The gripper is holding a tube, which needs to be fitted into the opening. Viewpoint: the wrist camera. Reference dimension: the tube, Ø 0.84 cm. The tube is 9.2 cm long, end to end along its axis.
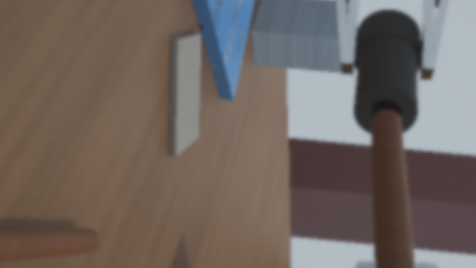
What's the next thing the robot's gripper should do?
Tilt the tube's rear end 3° to the left and 7° away from the viewer, pivoting on its tip. Shift the tube 0.33 cm away from the viewer. Then slide it straight in.
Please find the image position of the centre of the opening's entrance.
(385, 112)
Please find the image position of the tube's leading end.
(386, 123)
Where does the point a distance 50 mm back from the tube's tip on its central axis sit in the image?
(393, 250)
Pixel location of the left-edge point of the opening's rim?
(369, 112)
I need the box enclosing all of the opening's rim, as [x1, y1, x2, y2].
[369, 99, 401, 125]
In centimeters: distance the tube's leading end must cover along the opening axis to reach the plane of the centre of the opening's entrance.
0.87 cm
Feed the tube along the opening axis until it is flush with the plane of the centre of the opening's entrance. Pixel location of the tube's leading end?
(386, 103)
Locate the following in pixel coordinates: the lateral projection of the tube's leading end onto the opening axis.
(384, 132)
